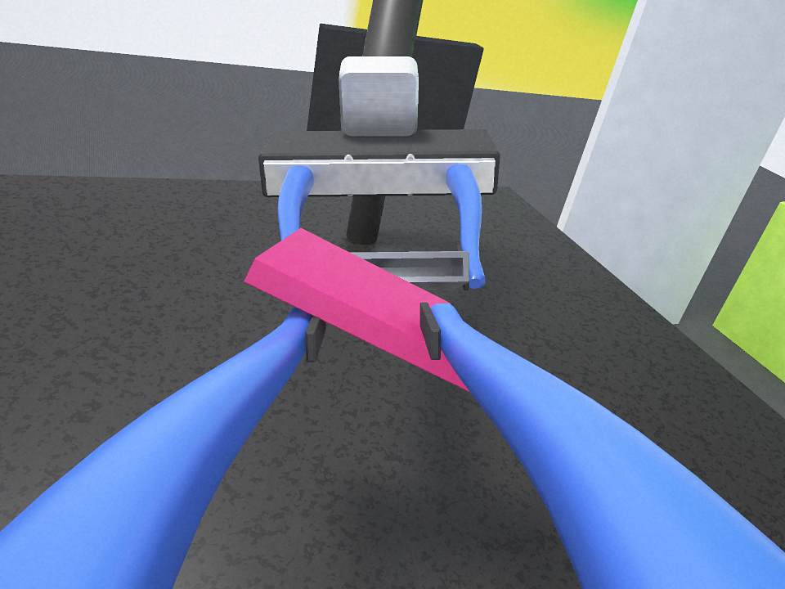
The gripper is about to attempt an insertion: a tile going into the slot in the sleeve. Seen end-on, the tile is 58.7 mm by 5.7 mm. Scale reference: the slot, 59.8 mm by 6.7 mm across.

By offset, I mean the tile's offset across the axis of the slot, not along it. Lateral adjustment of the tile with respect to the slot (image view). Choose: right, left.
Right

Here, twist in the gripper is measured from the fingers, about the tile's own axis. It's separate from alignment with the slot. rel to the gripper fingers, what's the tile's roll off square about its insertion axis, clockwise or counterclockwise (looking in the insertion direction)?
clockwise

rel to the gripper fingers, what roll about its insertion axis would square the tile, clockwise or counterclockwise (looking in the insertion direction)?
counterclockwise

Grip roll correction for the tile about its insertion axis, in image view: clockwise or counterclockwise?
counterclockwise

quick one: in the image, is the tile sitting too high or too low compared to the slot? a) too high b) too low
b

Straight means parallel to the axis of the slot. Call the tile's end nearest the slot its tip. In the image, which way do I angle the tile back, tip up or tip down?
Tip down

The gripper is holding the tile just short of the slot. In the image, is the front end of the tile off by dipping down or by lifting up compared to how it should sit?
up

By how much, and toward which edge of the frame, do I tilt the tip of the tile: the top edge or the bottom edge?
13° toward the bottom edge

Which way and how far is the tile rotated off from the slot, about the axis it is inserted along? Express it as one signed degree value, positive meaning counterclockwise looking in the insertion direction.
-28°

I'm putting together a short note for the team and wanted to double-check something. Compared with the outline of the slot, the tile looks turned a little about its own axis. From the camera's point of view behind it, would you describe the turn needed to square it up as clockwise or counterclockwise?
Counterclockwise

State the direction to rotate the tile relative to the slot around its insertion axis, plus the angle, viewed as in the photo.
counterclockwise, 28°
